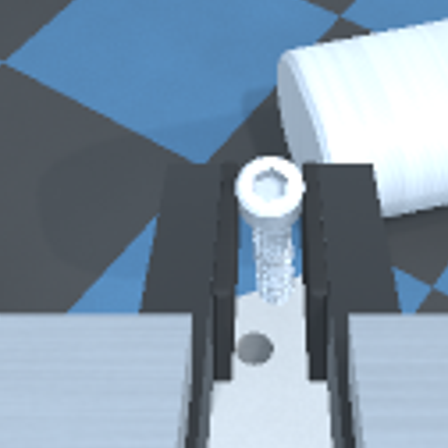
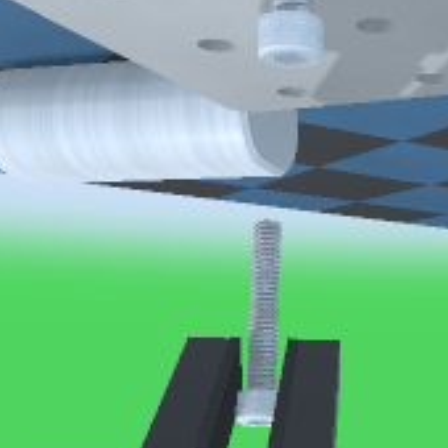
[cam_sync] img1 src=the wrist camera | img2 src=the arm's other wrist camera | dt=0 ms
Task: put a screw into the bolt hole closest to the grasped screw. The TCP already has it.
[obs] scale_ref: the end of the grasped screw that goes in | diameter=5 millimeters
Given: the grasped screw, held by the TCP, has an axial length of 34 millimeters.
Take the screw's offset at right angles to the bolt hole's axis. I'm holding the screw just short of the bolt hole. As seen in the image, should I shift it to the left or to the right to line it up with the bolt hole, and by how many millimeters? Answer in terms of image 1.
To the left, 3.2 mm
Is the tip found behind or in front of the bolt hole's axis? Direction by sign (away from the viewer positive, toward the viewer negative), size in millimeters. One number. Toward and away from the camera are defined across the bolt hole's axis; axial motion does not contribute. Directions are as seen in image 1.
-6.1
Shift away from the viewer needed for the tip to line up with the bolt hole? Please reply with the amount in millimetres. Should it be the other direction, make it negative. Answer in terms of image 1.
6.1
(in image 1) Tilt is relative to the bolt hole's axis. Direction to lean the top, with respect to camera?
Away from the camera.
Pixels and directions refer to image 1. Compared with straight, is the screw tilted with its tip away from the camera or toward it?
It's tilted with its tip away from the camera.
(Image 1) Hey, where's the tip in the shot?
x=275, y=288
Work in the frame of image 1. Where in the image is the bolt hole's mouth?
x=254, y=348
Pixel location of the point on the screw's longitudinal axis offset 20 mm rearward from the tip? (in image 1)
x=272, y=232
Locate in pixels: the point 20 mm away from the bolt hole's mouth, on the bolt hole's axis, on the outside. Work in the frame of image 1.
x=253, y=274
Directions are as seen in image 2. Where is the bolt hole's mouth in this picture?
x=293, y=92
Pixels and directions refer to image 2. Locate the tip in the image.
x=267, y=224
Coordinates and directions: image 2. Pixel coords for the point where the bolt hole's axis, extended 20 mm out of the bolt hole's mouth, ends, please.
x=290, y=200
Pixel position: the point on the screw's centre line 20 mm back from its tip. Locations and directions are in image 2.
x=263, y=336
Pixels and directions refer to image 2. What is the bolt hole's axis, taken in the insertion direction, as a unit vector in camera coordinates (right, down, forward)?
[0.02, -0.99, 0.13]
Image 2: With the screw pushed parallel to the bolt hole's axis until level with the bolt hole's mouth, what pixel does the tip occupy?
x=272, y=82
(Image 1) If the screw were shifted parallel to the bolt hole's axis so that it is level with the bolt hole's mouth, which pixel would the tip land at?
x=274, y=382
